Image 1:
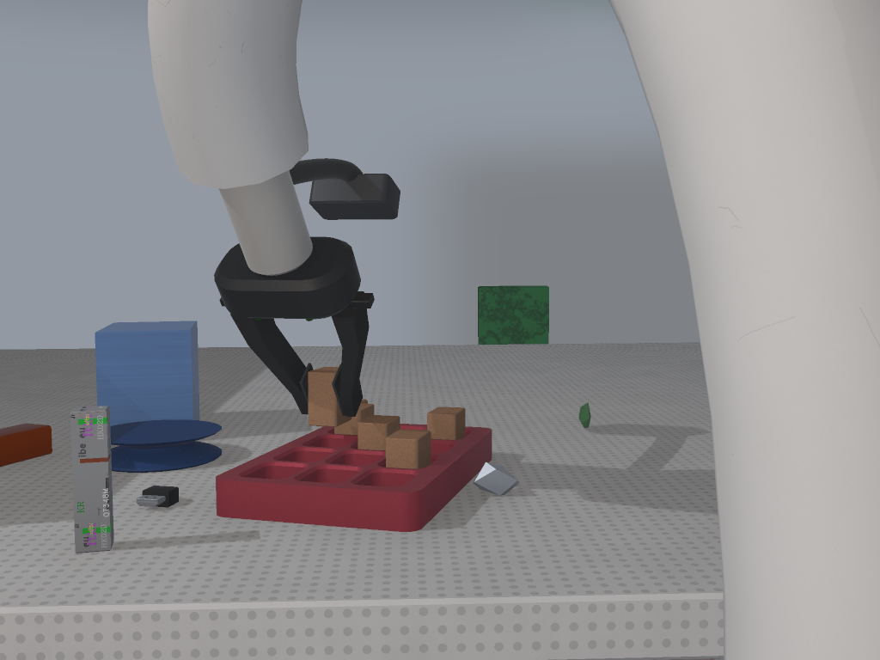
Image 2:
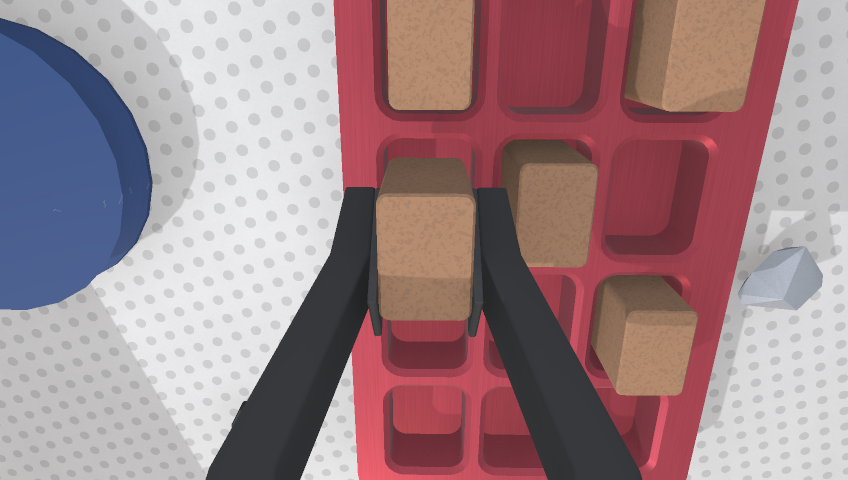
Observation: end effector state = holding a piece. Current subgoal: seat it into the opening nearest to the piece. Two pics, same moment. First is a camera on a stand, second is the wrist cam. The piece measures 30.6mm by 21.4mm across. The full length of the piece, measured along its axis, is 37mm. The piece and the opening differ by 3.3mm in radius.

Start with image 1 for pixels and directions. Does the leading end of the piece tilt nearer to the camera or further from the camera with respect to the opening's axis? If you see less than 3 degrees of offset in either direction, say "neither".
neither
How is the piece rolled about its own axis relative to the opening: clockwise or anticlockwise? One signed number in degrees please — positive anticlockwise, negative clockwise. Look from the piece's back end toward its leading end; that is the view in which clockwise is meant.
0
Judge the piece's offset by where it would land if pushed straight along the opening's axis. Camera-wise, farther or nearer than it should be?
Farther
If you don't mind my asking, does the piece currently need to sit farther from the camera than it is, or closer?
closer
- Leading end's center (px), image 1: [330, 422]
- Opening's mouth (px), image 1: [331, 440]
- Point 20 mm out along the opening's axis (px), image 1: [331, 412]
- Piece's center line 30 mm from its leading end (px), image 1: [329, 379]
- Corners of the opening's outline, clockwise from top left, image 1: [301, 445], [323, 434], [360, 436], [340, 447]
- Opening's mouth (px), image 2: [429, 199]
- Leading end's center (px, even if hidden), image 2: [425, 210]
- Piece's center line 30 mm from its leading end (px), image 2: [425, 249]
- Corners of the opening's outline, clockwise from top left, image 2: [382, 139], [476, 139], [472, 255], [385, 255]
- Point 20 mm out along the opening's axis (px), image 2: [428, 220]
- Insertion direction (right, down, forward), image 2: [0.01, -0.36, 0.93]
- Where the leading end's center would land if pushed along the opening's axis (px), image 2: [426, 197]
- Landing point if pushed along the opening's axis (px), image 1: [330, 440]
